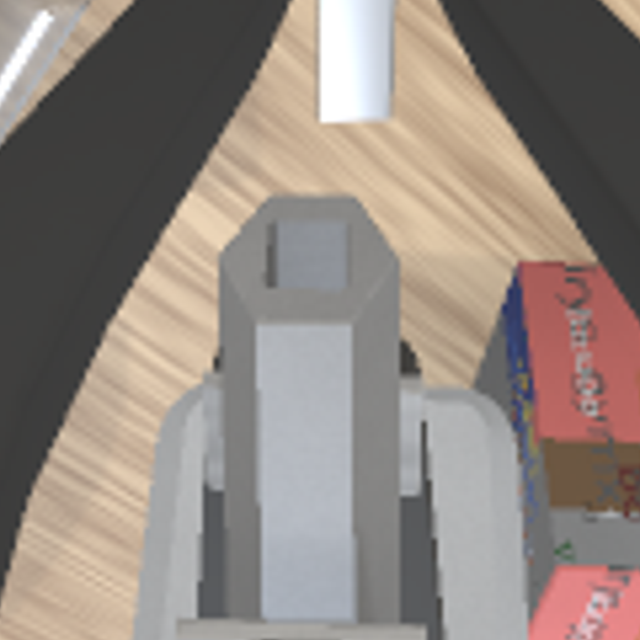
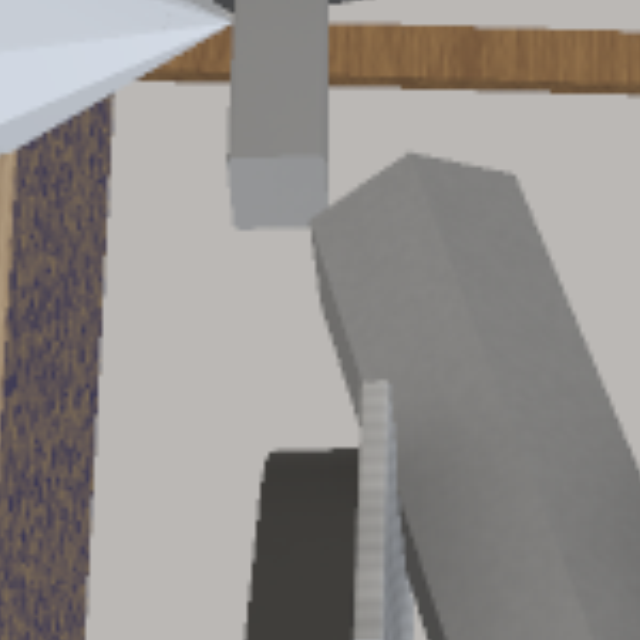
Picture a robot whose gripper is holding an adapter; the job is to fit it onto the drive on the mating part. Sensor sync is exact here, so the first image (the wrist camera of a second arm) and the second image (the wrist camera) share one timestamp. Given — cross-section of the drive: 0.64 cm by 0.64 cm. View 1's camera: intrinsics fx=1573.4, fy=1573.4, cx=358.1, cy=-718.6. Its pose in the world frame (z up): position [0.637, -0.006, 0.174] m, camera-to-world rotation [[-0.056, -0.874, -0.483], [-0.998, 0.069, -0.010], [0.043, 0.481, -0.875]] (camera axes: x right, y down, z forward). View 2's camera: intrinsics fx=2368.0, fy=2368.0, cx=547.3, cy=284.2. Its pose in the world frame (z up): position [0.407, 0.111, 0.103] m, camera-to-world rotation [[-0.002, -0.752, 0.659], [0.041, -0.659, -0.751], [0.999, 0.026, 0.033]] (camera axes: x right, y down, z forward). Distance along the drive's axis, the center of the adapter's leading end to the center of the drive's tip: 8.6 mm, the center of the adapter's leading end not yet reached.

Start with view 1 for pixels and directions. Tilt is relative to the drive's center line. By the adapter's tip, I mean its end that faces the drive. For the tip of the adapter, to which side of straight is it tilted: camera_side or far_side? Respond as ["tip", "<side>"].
["tip", "far_side"]
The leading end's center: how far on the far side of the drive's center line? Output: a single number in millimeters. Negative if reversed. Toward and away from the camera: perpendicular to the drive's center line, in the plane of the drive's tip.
-9
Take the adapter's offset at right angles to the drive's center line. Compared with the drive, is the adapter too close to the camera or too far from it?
Too close
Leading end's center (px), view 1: [308, 254]
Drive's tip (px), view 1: [354, 86]
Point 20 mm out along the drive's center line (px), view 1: [351, 238]
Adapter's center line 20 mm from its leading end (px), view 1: [311, 453]
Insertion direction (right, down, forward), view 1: [0.01, -0.90, -0.43]
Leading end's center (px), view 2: [415, 237]
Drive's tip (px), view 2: [278, 193]
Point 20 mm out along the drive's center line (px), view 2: [273, 420]
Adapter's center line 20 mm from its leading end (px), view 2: [503, 476]
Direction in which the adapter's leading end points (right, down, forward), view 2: [-0.29, -0.69, 0.67]
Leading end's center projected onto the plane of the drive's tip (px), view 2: [412, 145]
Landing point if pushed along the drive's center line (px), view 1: [308, 185]
